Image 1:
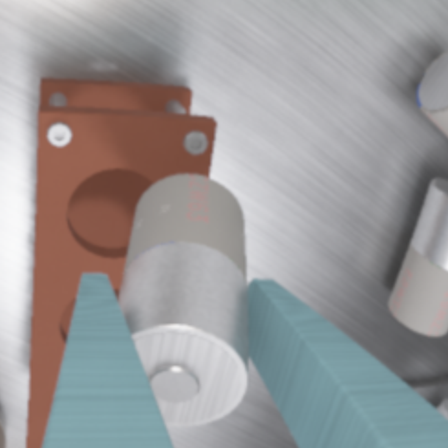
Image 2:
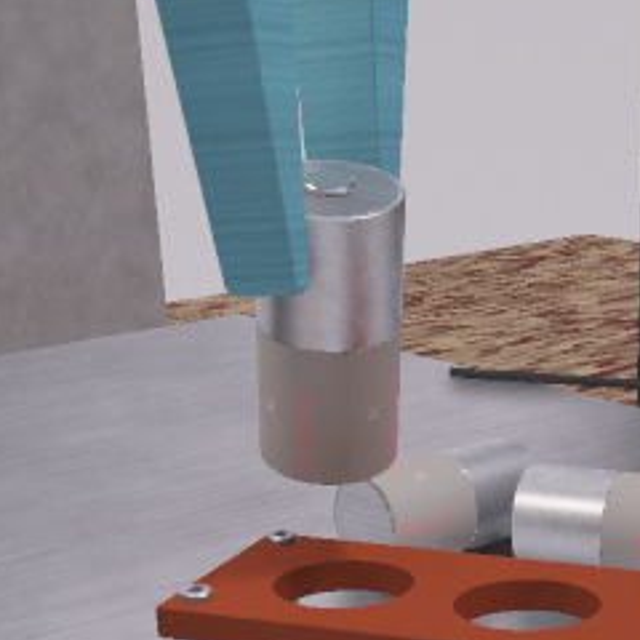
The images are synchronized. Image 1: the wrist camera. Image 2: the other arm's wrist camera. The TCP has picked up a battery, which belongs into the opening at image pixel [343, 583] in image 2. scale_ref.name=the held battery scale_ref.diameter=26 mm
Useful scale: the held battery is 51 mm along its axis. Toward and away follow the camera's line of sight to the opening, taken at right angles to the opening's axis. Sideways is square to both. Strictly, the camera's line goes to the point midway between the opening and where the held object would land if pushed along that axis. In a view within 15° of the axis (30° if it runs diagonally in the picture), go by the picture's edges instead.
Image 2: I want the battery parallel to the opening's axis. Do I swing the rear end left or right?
Left
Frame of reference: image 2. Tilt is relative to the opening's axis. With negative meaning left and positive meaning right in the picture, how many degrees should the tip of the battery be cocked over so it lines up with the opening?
3°
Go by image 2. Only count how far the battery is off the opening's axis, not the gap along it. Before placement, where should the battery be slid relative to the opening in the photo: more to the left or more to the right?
It should be slid more to the right.
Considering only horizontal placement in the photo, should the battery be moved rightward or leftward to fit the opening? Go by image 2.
It should be moved rightward.
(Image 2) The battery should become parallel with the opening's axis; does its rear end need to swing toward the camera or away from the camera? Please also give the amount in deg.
14° away
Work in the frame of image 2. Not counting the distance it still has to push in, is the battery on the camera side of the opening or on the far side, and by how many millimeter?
On the far side, 17.4 mm.
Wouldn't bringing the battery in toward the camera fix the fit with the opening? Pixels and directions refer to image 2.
Yes
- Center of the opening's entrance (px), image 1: [116, 214]
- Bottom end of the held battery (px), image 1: [189, 221]
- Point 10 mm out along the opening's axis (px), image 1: [119, 231]
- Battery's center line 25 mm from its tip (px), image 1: [184, 290]
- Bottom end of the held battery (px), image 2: [328, 451]
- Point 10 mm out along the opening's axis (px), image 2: [340, 531]
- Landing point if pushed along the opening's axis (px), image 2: [334, 554]
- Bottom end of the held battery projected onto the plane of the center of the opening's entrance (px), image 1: [175, 187]
